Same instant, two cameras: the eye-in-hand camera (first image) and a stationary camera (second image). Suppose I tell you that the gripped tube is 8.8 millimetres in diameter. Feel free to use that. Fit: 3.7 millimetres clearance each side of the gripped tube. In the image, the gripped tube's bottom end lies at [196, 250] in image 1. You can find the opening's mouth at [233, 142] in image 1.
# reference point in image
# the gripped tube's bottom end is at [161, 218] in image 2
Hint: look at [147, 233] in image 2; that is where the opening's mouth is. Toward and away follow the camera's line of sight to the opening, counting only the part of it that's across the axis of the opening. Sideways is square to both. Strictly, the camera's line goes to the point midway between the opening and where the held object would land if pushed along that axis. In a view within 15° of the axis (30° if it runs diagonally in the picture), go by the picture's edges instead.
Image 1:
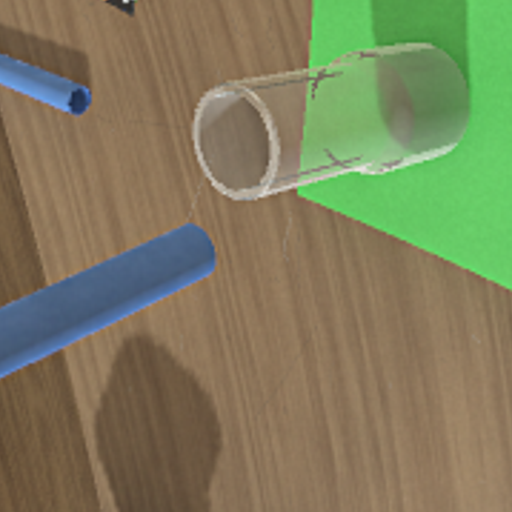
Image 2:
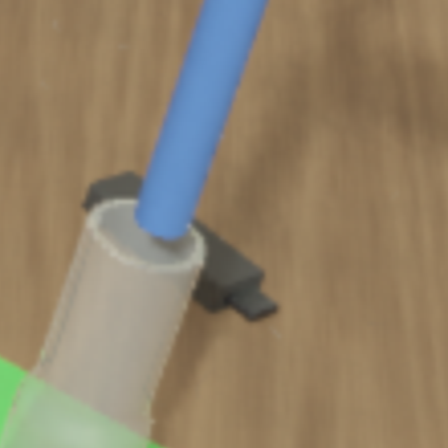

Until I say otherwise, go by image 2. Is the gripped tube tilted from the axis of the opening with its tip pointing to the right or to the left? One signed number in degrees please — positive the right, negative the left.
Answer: 1

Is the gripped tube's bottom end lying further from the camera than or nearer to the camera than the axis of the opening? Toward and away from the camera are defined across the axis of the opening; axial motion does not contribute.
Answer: nearer

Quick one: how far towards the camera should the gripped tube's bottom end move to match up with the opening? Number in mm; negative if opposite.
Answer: -15
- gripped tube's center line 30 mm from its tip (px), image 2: [212, 68]
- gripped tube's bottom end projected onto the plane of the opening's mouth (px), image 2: [138, 284]

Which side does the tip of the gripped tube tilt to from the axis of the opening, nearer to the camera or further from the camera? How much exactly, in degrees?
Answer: further, 7 degrees
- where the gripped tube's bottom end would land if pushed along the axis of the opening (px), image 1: [250, 233]
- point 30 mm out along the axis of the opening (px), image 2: [201, 79]
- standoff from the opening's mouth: 13 mm
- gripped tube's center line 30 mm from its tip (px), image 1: [48, 320]
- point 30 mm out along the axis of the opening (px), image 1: [94, 174]
